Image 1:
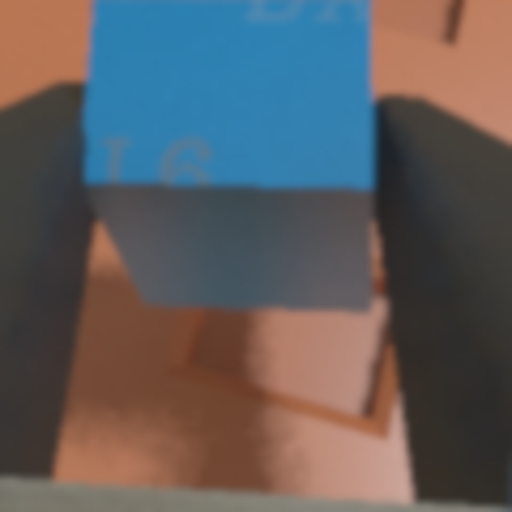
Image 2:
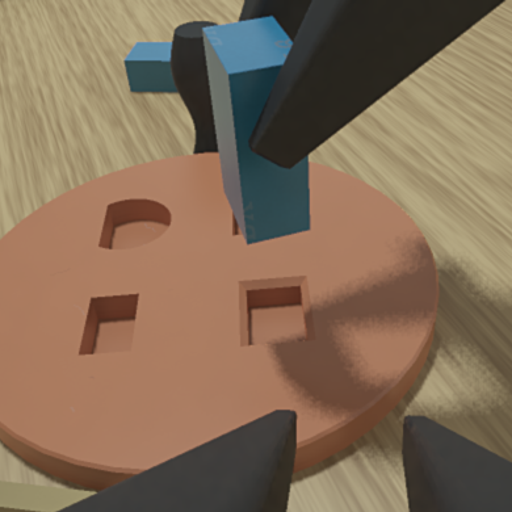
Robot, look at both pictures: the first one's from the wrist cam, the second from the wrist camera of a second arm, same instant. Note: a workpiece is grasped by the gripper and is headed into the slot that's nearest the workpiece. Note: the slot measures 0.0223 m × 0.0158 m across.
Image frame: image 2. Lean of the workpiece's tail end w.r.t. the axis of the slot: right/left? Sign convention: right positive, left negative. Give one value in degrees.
0
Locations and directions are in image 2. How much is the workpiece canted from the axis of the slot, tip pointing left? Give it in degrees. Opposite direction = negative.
0
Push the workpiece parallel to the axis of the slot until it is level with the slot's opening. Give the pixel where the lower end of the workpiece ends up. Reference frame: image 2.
(274, 318)
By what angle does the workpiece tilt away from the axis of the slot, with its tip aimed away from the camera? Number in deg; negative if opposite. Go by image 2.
+3
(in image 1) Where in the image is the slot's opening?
(294, 320)
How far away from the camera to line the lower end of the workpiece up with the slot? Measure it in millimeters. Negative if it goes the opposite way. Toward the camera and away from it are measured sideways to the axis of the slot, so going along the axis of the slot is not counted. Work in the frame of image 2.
+3.8
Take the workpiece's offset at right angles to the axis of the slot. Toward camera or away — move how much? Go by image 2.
3.8 mm away from the camera.
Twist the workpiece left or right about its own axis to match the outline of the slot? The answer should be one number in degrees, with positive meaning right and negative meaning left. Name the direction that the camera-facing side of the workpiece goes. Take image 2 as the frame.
-14
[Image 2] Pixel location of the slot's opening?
(275, 309)
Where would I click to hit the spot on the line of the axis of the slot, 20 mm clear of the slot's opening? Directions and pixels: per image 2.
(270, 251)
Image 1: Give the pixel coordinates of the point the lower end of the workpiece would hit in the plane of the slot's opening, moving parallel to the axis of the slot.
(263, 308)
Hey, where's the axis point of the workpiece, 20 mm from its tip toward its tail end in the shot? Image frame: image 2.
(259, 135)
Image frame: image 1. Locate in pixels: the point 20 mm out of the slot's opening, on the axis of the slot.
(295, 281)
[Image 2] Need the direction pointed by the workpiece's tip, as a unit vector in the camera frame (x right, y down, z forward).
[0.03, 0.71, 0.70]
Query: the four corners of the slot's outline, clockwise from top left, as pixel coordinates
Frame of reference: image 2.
(245, 284), (300, 280), (307, 335), (247, 340)
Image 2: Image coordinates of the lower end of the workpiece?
(265, 210)
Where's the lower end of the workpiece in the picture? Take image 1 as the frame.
(259, 231)
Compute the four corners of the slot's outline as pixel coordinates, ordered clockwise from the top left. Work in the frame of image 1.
(220, 229), (403, 281), (373, 417), (184, 360)
